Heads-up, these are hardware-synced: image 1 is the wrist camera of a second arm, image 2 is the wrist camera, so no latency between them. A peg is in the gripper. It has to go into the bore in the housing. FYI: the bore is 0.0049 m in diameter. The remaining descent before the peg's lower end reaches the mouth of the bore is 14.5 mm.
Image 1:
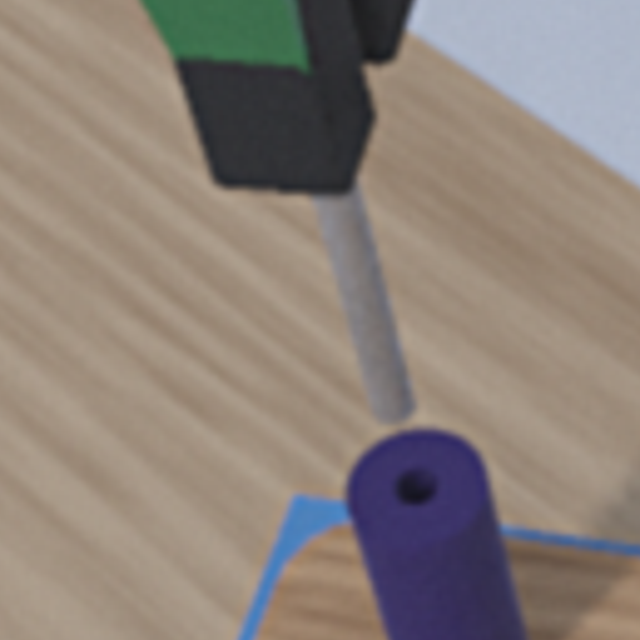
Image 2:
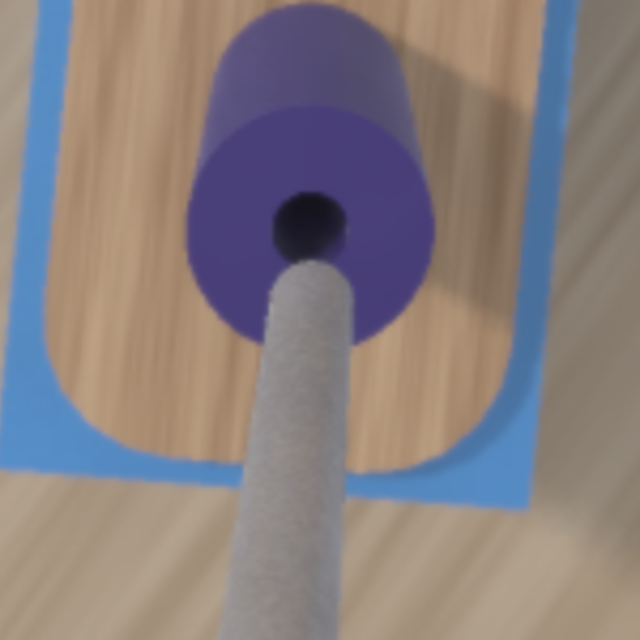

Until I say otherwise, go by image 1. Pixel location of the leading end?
x=393, y=406
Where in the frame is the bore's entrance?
x=416, y=486
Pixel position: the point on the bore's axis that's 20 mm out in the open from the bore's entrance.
x=385, y=375
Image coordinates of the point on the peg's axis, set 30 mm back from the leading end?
x=346, y=230
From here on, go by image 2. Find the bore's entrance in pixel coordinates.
x=310, y=230
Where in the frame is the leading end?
x=311, y=302
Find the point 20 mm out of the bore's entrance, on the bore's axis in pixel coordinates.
x=310, y=336
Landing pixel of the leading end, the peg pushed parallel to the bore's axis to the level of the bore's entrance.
x=311, y=228
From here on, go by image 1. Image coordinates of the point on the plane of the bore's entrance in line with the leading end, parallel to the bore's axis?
x=415, y=486
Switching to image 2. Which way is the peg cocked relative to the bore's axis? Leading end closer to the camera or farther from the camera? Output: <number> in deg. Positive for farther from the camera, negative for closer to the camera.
-1
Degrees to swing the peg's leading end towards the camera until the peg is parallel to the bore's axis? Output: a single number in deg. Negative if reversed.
-1
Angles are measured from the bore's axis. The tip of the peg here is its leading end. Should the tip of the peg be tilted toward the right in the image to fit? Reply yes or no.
no
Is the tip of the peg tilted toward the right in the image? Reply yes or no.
yes
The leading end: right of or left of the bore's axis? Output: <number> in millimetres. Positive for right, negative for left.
+0.1
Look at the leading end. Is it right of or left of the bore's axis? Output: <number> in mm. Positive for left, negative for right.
-0.1
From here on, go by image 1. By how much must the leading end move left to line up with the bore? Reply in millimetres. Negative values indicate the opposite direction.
-0.1
